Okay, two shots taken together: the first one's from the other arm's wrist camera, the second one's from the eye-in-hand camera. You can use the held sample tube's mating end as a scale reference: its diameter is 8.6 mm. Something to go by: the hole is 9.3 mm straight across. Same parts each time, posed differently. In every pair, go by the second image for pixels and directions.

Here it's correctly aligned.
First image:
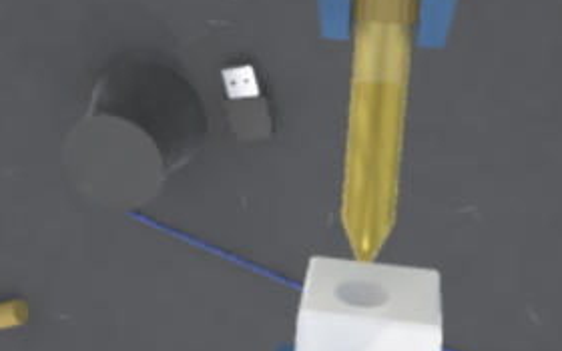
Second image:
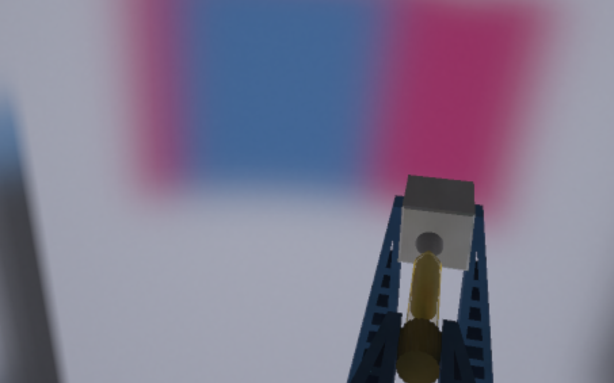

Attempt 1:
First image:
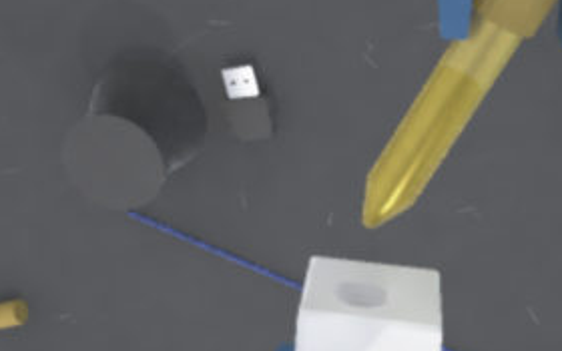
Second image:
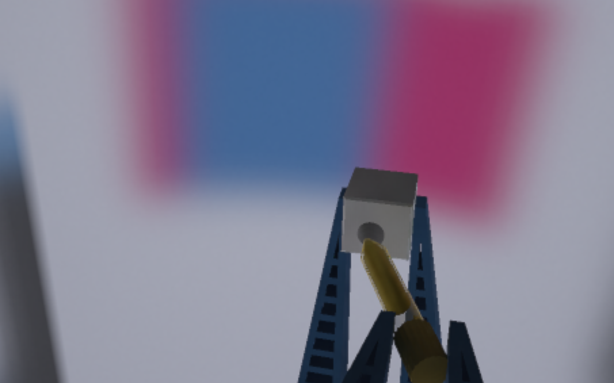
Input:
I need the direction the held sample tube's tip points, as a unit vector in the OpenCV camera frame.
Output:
[-0.22, -0.42, 0.88]

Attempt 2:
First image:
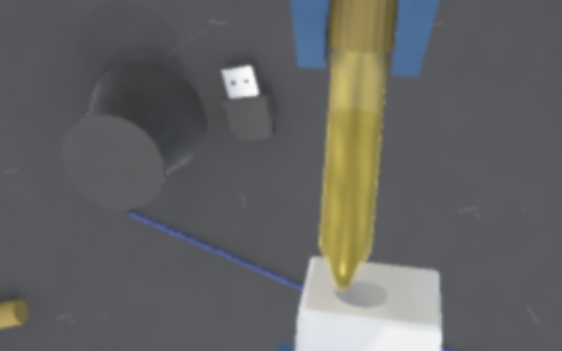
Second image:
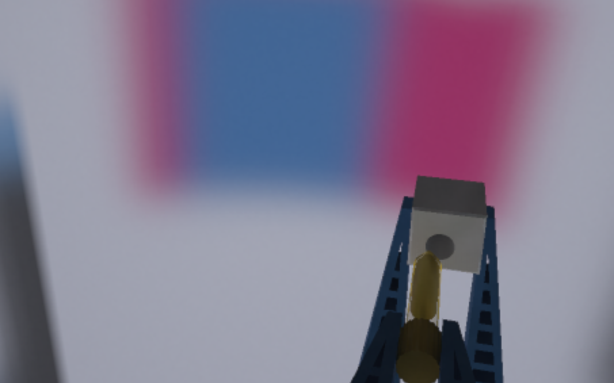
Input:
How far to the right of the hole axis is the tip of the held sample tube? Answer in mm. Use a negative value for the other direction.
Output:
-3.4
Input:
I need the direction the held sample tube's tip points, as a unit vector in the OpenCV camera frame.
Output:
[0.21, -0.32, 0.93]
